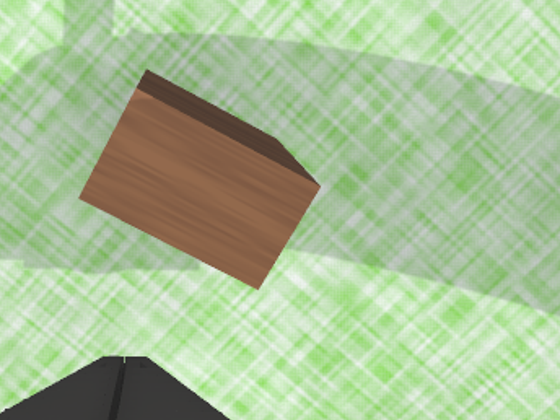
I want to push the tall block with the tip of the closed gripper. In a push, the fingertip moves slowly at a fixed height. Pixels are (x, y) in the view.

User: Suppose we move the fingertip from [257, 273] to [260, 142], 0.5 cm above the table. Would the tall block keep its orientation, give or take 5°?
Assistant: No.
